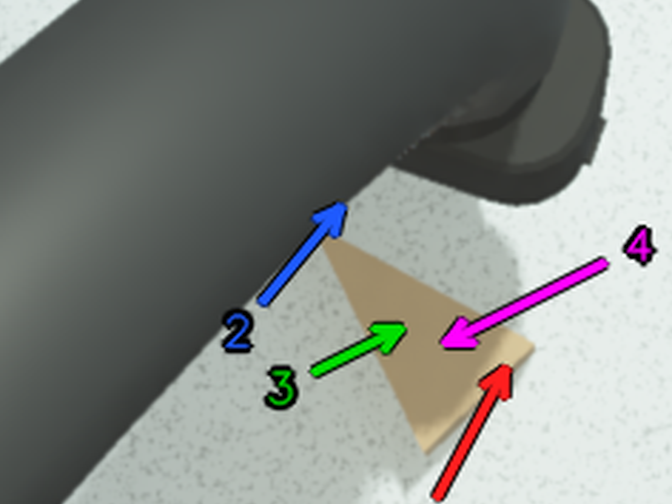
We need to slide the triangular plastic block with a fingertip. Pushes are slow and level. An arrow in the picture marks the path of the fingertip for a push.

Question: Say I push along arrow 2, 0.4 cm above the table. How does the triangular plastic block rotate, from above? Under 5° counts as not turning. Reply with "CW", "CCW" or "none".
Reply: CW
